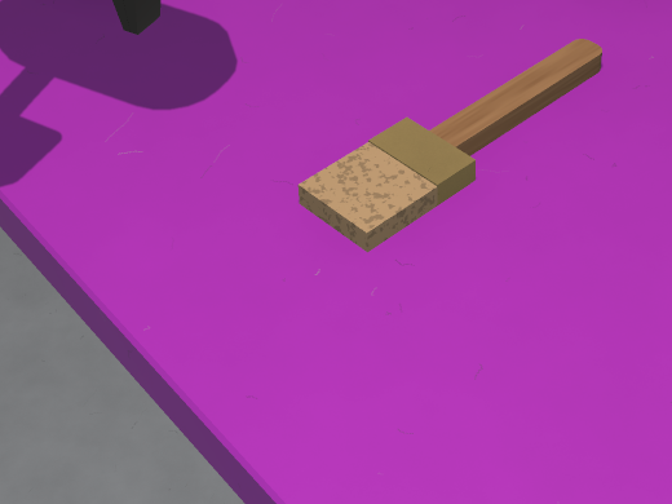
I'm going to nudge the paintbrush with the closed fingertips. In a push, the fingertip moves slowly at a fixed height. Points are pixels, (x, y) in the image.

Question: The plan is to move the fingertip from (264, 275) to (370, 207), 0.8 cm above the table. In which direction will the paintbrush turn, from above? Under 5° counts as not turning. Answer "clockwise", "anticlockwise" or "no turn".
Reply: no turn
